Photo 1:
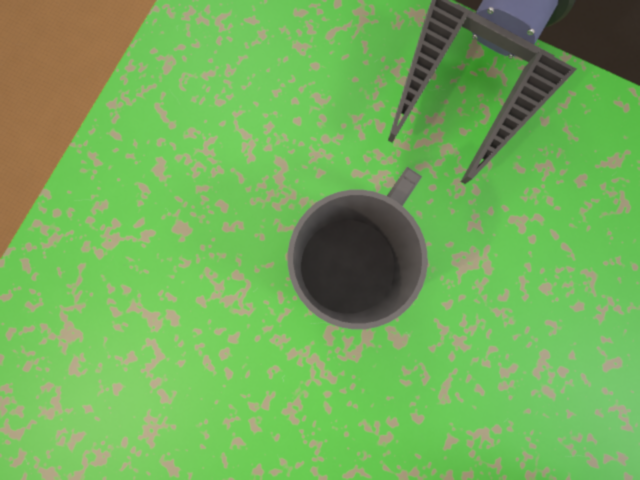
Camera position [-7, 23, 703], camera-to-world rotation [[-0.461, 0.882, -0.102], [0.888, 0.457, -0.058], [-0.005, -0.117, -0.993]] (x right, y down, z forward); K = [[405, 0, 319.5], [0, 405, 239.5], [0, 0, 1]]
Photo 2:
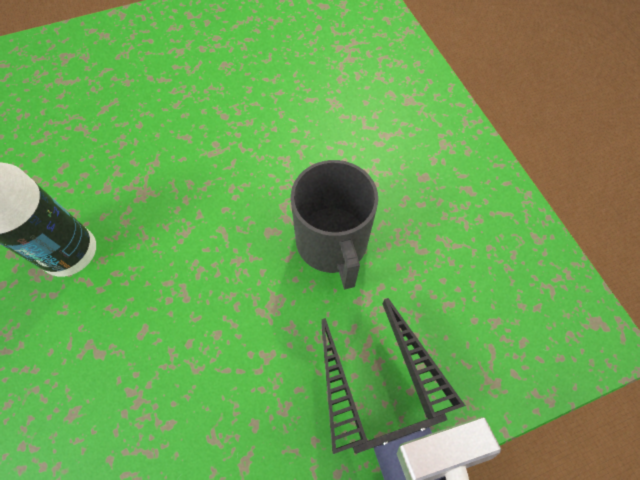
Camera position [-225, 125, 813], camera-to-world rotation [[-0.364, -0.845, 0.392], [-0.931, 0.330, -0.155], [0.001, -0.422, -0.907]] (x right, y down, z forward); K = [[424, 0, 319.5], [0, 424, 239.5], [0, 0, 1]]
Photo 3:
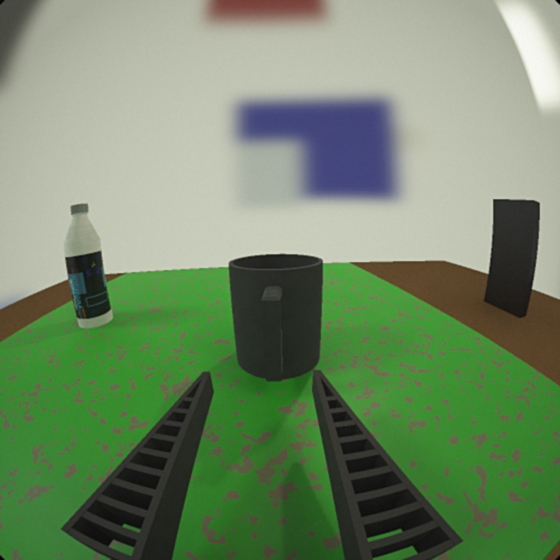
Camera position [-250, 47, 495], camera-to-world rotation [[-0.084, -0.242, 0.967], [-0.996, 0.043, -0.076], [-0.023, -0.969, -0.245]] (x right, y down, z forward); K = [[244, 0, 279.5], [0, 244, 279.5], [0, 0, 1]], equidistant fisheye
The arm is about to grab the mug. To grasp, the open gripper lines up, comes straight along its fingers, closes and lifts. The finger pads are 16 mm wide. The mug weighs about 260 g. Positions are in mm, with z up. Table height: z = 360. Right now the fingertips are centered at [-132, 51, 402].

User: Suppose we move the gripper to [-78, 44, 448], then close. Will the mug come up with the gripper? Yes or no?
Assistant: Yes

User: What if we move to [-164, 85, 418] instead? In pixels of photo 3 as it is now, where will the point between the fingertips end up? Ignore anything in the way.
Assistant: [187, 397]

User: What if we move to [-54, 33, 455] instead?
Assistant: [278, 268]

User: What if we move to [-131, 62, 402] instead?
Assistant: [242, 383]

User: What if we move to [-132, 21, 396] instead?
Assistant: [310, 386]

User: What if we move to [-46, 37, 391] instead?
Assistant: [275, 334]

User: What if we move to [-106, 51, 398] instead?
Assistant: [261, 365]

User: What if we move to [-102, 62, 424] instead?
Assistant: [242, 329]

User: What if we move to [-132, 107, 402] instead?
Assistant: [171, 382]
